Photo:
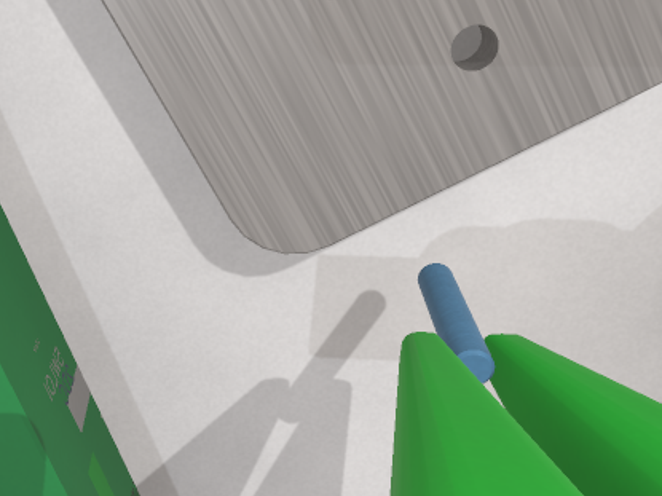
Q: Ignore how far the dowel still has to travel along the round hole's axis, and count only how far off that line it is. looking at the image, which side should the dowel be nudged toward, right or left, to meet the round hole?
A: right
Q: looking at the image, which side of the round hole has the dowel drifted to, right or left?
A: left
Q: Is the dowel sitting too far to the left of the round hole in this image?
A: Yes
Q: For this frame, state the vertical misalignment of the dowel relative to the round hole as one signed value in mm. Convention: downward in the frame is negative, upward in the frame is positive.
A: -34.2 mm
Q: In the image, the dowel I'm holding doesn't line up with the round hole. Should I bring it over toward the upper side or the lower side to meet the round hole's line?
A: upper
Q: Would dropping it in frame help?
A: No
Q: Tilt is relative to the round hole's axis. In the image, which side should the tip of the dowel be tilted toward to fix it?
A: Left
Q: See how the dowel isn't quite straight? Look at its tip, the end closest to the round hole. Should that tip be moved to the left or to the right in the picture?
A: Left
